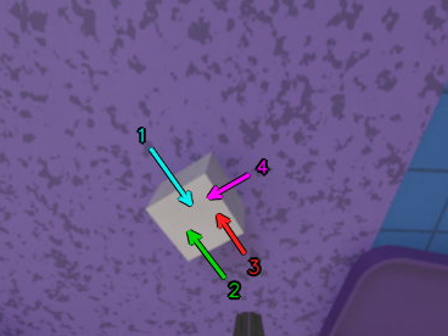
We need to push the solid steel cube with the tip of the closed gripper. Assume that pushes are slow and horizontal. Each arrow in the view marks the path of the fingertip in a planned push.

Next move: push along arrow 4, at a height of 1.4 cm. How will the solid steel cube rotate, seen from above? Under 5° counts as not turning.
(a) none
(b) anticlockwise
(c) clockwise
a
